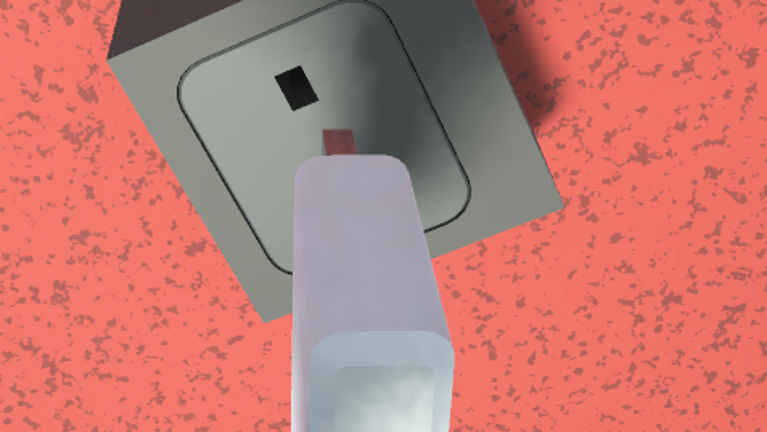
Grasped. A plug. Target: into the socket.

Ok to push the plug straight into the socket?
Not yet. Twist the plug 26° anticlockwise, as seen from its tail end. Then push it straight in.
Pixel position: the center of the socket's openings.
(326, 145)
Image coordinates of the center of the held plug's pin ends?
(334, 215)
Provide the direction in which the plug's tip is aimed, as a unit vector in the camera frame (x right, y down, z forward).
[-0.02, -0.39, 0.92]
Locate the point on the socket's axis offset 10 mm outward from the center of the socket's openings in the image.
(330, 181)
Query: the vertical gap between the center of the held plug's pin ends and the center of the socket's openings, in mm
18.5 mm
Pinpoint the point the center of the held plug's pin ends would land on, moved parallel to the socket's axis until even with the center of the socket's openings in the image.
(327, 145)
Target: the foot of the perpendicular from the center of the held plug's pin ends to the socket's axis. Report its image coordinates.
(333, 215)
